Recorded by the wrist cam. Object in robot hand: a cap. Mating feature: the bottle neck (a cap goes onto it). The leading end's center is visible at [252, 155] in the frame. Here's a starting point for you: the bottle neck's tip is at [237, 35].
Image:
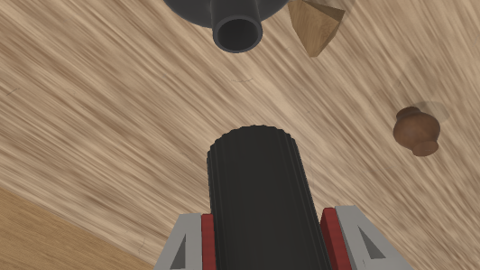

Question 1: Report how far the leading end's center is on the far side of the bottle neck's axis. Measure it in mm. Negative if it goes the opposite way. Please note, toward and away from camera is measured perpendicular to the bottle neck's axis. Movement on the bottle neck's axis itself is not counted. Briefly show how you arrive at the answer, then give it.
Leading end at [252, 155], bottle neck at [237, 35]
Gap along the axis ≈ 40.1 mm
Pushed straight on, it lands at [236, 38]
Its miss has a component of 3.0 px farther from the camera
Scale that way ≈ 2.57 px/mm
Offset = 3.0 / 2.57 = 1.2 mm
Final answer: 1.2
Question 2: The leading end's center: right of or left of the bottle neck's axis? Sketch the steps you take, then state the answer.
Leading end at [252, 155], bottle neck at [237, 35]
Gap along the axis ≈ 40.1 mm
Pushed straight on, it lands at [236, 38]
Its miss has a component of 2.3 px left
Scale that way ≈ 3.4 px/mm
Offset = 2.3 / 3.4 = 0.7 mm
Final answer: Left
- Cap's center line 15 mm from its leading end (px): [263, 219]
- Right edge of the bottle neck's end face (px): [262, 31]
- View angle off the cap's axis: 54°
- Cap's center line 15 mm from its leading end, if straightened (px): [261, 221]
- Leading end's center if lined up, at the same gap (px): [254, 152]
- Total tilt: 3°
